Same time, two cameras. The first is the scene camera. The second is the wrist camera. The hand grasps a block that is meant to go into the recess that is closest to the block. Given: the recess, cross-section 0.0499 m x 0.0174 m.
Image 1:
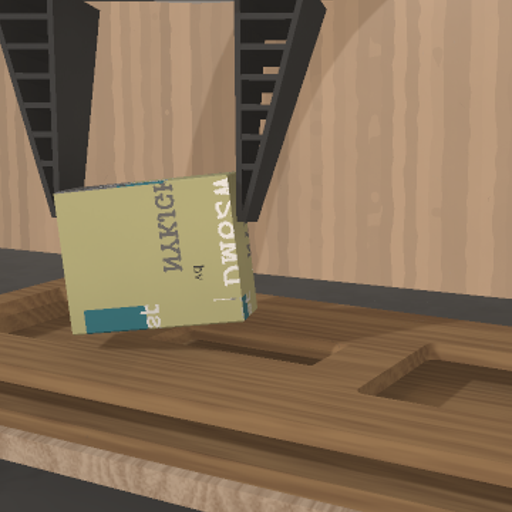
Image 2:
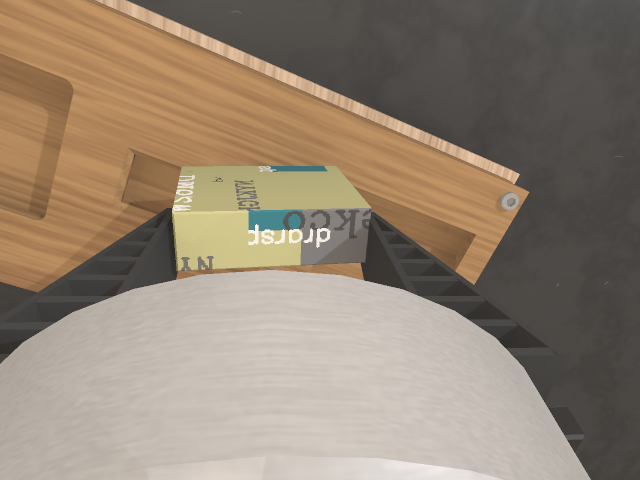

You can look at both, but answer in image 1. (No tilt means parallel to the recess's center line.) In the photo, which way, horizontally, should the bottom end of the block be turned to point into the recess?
Left
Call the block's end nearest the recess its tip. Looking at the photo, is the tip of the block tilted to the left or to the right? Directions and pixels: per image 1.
To the right.
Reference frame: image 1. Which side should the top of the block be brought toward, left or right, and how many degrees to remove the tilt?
Right, 5.9°
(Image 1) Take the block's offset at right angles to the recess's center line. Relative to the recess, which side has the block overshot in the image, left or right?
Left
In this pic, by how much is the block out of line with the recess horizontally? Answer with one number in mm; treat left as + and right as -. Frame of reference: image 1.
+22.1 mm
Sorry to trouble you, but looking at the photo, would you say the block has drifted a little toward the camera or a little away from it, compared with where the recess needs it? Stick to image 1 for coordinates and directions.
toward
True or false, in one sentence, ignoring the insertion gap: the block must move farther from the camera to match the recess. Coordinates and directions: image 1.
True, it must move farther from the camera.
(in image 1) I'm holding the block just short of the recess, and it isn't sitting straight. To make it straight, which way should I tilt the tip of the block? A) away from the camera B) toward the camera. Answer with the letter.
A
